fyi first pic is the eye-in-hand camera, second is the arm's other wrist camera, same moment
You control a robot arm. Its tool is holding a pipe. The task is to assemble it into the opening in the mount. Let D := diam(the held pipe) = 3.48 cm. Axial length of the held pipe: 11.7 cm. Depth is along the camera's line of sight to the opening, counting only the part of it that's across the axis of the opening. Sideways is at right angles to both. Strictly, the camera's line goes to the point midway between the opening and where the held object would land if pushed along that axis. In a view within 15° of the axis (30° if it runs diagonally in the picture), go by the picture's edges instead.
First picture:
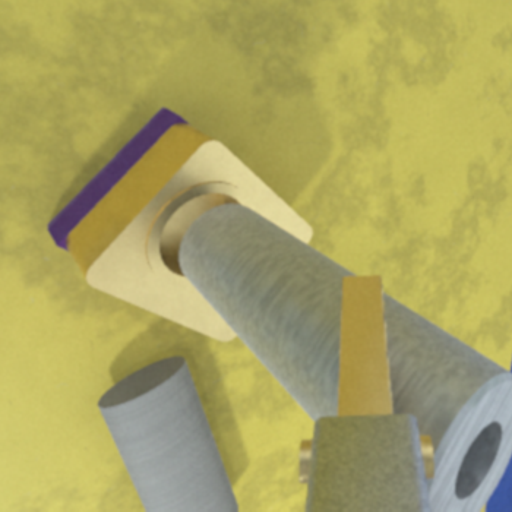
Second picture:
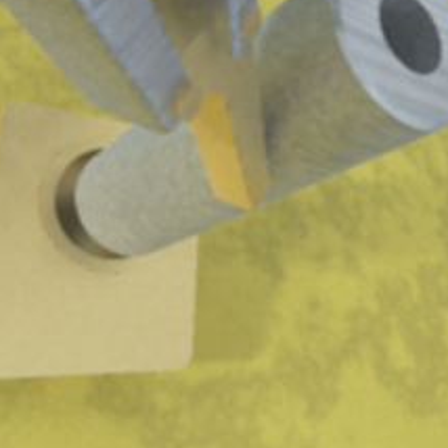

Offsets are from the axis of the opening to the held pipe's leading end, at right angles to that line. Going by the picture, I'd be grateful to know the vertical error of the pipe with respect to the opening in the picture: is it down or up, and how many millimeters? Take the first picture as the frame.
Up, 1.5 mm
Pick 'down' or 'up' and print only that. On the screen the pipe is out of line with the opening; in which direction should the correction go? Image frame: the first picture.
down
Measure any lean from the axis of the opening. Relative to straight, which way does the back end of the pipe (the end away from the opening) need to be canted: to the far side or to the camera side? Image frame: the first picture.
Far side
